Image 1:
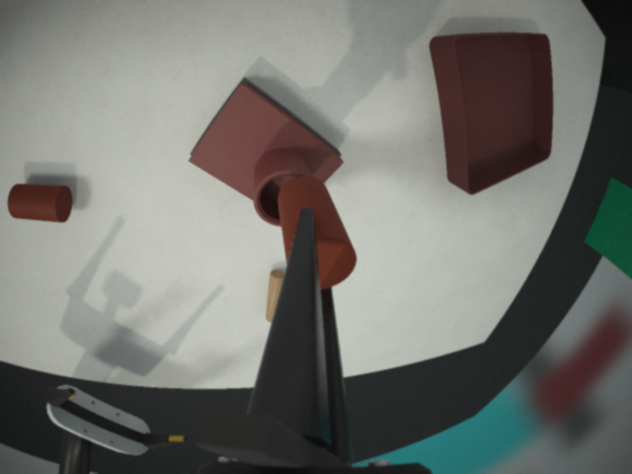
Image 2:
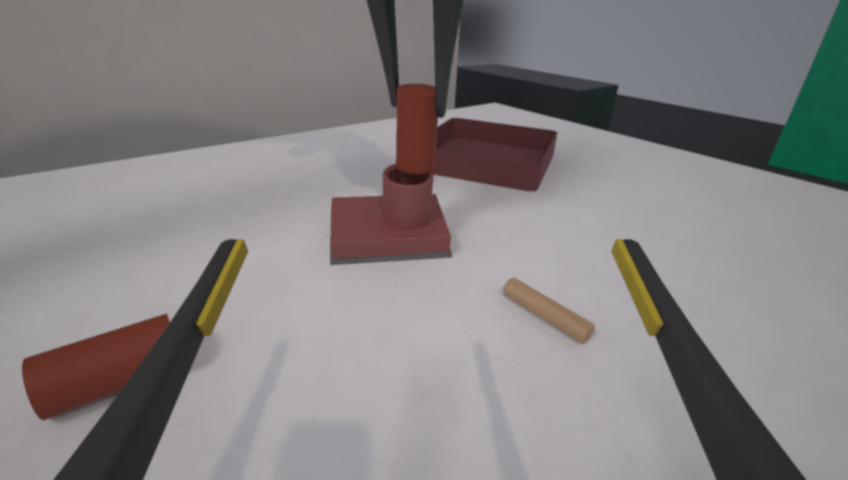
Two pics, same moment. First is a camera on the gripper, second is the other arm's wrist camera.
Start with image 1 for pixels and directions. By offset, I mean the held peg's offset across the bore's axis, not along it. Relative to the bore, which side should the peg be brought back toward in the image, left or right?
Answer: Left

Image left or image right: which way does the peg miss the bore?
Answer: Image right
